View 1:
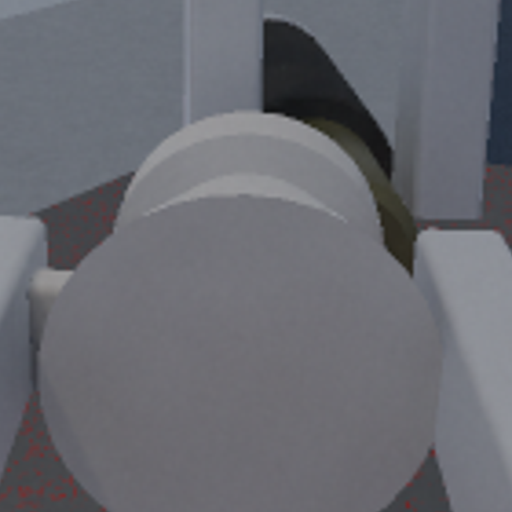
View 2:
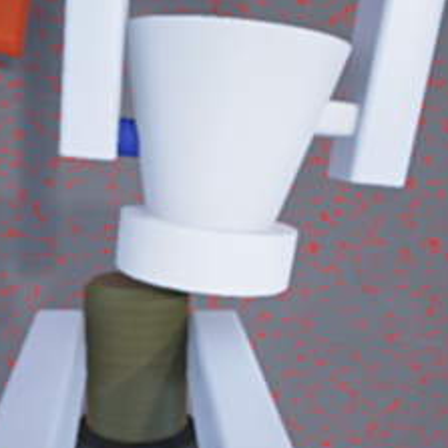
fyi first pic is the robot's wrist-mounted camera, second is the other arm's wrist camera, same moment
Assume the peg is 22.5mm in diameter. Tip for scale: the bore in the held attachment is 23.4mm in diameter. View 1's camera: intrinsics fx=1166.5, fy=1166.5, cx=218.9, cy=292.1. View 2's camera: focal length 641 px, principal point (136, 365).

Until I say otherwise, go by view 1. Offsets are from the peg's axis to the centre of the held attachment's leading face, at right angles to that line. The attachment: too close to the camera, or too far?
Too close
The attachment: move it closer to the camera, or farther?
Farther
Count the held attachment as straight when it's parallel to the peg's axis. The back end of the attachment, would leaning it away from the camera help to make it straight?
Yes
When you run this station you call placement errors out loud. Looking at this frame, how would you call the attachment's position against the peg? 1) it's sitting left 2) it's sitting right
1
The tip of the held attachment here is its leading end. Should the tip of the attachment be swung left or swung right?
It should be swung left.
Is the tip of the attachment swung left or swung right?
It's swung right.
